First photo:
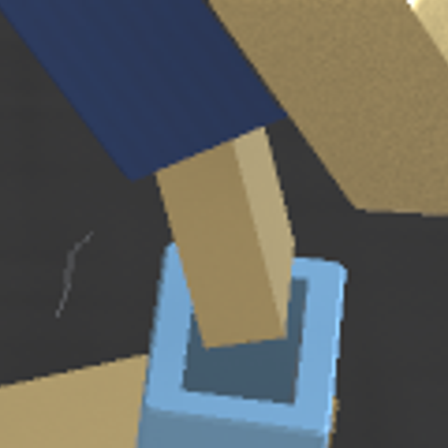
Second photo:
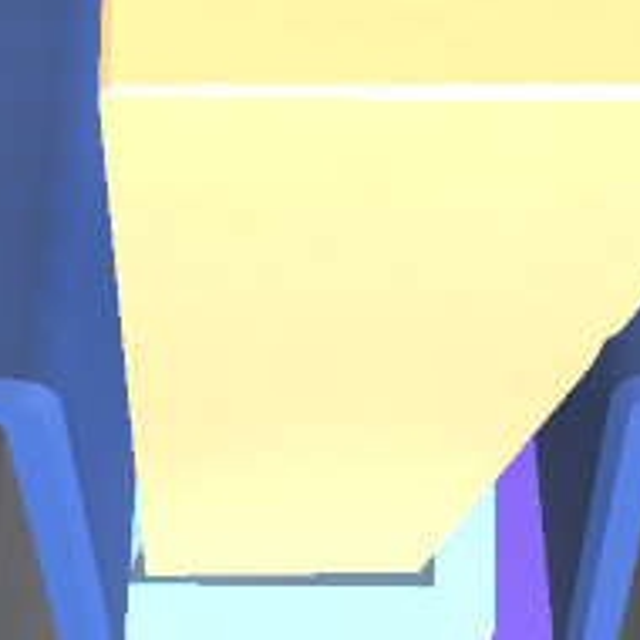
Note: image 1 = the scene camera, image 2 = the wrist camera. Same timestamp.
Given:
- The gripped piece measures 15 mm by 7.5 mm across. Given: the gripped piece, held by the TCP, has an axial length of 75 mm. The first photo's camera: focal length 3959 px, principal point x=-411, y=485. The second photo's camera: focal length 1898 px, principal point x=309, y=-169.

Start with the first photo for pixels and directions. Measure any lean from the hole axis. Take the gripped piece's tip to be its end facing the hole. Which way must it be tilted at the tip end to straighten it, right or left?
left
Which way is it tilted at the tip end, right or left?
right
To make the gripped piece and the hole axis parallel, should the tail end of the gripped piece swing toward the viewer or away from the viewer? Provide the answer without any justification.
toward
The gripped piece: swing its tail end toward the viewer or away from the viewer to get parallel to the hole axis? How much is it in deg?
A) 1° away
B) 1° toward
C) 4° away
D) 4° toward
D
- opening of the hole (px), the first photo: x=245, y=333
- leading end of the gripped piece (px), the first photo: x=250, y=296
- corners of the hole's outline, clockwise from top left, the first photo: x=197, y=265, x=308, y=279, x=294, y=405, x=180, y=390
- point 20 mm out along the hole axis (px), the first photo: x=269, y=171
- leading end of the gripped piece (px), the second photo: x=281, y=503
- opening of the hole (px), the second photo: x=279, y=490
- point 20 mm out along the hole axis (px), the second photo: x=267, y=562
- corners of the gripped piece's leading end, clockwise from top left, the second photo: x=148, y=435, x=411, y=433, x=417, y=572, x=146, y=576
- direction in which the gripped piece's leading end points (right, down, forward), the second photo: [-0.06, 0.48, 0.88]
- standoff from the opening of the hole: 0.45 cm
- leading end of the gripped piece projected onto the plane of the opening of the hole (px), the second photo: x=283, y=489
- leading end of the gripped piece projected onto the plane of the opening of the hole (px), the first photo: x=245, y=331
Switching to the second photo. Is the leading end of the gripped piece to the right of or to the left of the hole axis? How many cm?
right, 0.03 cm
